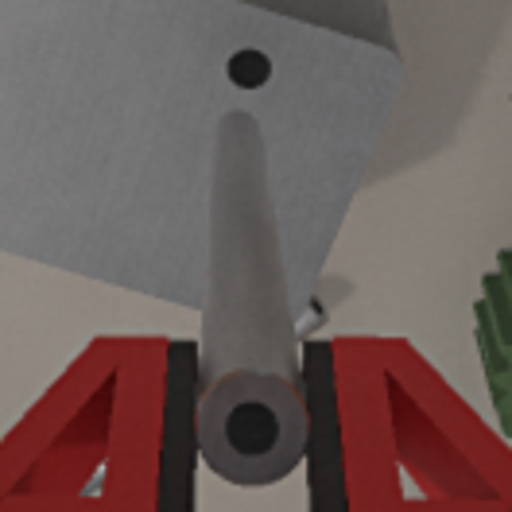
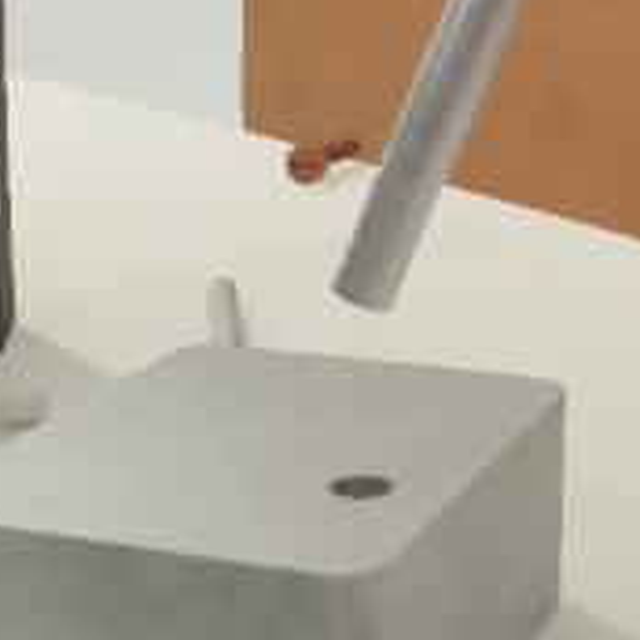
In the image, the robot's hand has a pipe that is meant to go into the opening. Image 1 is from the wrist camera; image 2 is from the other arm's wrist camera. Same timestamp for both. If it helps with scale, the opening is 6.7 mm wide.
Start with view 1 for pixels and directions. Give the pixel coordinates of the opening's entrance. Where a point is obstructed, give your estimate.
[249, 69]
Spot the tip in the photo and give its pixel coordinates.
[238, 134]
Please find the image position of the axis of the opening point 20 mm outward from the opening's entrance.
[250, 138]
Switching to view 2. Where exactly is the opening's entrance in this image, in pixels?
[361, 487]
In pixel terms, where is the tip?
[361, 298]
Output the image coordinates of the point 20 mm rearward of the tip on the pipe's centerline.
[438, 111]
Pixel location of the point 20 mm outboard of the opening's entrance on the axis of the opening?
[360, 293]
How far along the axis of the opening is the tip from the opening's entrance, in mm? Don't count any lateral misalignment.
19.0 mm
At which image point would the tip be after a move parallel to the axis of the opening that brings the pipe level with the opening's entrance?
[362, 481]
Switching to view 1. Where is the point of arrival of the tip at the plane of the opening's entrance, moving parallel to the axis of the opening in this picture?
[238, 69]
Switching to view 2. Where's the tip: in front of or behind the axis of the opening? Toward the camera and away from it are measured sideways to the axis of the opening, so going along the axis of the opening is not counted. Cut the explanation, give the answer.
behind
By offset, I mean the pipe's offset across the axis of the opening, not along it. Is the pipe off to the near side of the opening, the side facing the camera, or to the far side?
far
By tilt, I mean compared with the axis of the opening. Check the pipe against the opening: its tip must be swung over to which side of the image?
Right
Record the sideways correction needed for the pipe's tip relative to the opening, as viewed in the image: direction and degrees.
Right, 21.4°
